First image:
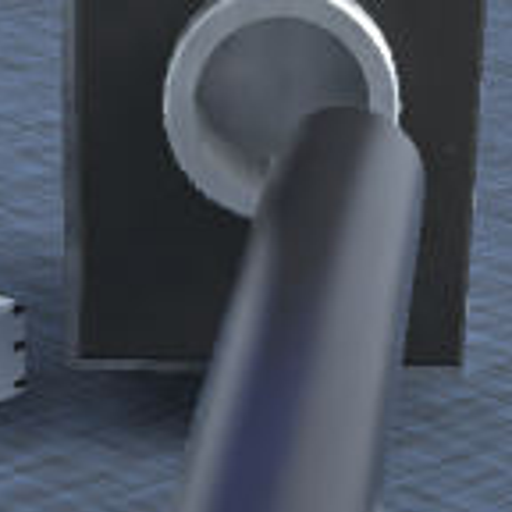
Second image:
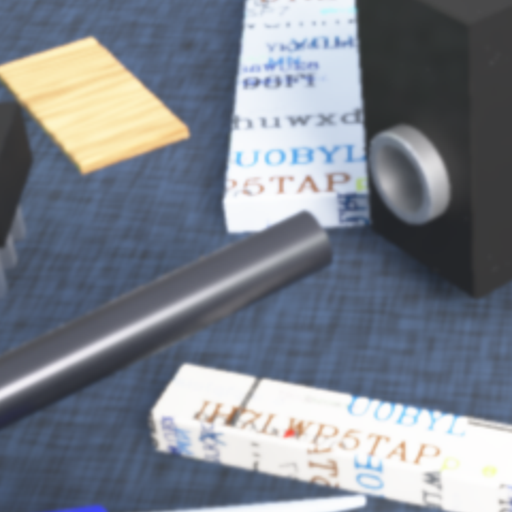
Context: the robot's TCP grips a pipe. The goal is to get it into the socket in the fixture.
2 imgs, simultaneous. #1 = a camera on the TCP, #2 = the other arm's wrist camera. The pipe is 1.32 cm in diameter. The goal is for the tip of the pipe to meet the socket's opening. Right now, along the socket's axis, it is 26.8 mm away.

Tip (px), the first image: (345, 185)
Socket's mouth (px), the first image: (281, 108)
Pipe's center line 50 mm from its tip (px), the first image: (291, 438)
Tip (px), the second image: (316, 237)
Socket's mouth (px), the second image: (399, 179)
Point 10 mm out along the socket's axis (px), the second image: (364, 197)
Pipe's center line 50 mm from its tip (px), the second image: (101, 343)
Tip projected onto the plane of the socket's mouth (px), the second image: (413, 188)
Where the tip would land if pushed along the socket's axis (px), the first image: (332, 108)

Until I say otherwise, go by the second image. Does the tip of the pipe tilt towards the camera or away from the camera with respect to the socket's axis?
Towards

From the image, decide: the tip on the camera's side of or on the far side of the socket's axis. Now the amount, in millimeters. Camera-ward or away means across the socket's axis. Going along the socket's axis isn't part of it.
Camera's side, 3.6 mm

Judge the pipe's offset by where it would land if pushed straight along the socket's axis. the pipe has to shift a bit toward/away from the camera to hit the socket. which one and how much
away, 3.6 mm
